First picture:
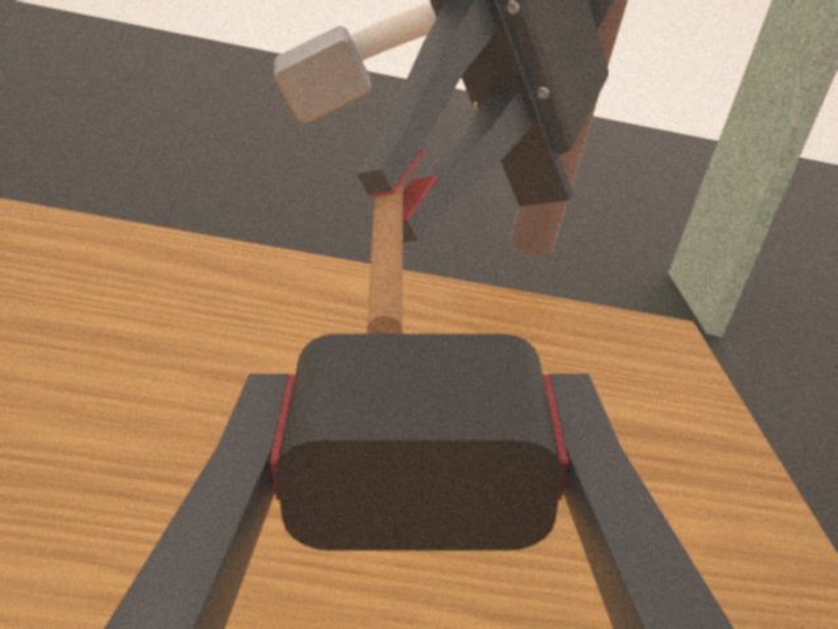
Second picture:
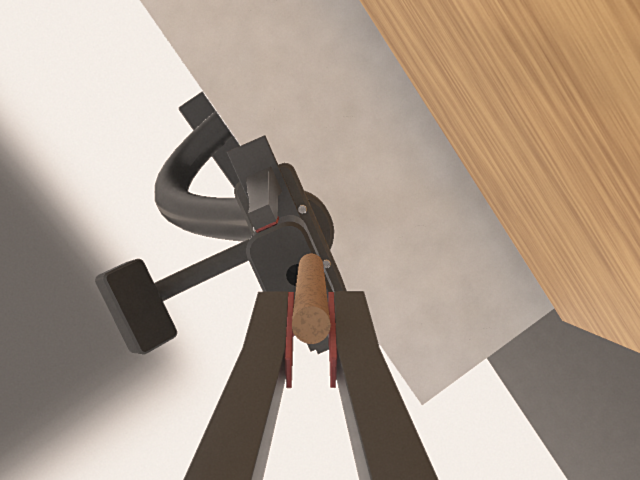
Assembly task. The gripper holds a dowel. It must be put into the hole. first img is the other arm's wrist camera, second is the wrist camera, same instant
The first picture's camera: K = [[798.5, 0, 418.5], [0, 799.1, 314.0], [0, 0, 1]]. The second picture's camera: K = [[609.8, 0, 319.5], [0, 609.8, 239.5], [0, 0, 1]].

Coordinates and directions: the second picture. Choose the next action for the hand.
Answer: Shift the dowel 4.9 mm left and 9.8 mm down in the image. Then push it straight in.
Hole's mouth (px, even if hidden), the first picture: (413, 393)
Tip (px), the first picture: (384, 330)
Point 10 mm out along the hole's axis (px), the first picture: (413, 362)
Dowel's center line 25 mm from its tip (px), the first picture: (386, 273)
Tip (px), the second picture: (311, 265)
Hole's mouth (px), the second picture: (297, 275)
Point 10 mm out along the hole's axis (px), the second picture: (297, 280)
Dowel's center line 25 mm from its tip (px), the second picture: (311, 279)
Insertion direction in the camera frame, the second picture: [-0.04, -0.13, 0.99]
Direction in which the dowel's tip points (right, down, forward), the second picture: [-0.01, -0.12, 0.99]
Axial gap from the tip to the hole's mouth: 33.0 mm
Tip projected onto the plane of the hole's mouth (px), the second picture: (309, 251)
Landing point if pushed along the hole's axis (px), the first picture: (378, 425)
